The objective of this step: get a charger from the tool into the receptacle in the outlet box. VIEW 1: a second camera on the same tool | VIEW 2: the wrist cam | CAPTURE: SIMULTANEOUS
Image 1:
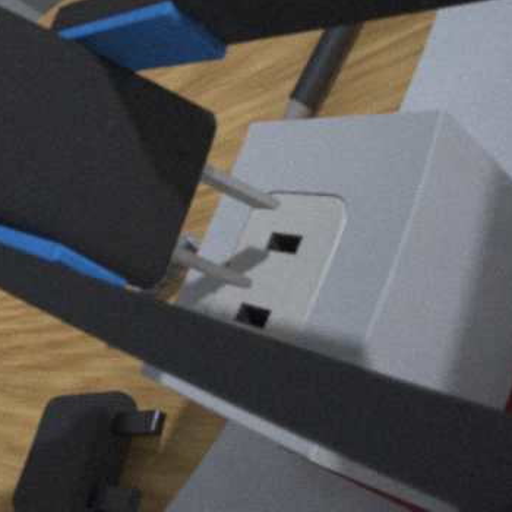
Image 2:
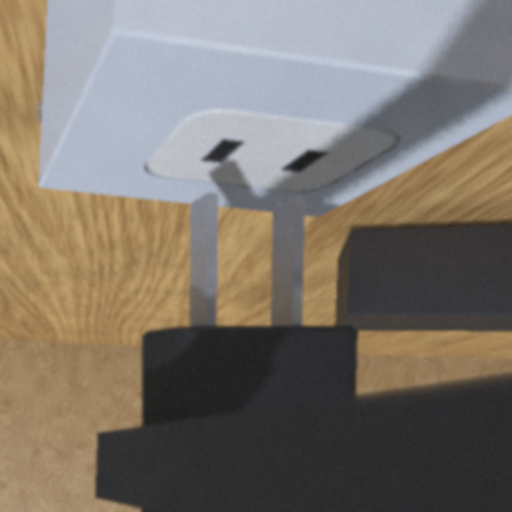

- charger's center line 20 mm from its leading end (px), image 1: (154, 196)
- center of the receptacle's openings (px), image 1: (268, 279)
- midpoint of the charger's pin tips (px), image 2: (246, 198)
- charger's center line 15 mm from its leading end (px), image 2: (245, 305)
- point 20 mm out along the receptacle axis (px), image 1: (183, 227)
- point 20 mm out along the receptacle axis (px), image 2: (257, 293)

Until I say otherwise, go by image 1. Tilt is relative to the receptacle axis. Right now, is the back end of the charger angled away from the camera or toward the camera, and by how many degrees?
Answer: Away from the camera, 4 degrees

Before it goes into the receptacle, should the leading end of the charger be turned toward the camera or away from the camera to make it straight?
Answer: away

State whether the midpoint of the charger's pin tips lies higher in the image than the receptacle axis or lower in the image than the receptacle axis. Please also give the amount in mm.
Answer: 3.6 mm higher

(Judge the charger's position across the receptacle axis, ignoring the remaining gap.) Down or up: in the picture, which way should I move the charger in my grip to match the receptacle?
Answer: down

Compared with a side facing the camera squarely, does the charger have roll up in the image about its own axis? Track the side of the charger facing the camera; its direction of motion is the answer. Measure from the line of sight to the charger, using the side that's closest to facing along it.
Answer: yes

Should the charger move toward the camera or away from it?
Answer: away

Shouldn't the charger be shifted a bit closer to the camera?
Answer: No
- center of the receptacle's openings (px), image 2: (263, 156)
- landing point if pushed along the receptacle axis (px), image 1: (284, 262)

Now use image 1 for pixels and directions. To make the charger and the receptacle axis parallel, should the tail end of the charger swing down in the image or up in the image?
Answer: up

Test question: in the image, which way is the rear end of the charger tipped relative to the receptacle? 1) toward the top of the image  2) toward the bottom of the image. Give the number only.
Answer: 2
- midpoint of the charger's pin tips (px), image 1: (255, 244)
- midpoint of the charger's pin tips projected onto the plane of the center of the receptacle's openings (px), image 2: (249, 148)

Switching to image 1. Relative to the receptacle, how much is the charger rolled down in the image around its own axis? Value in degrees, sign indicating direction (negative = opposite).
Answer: 0
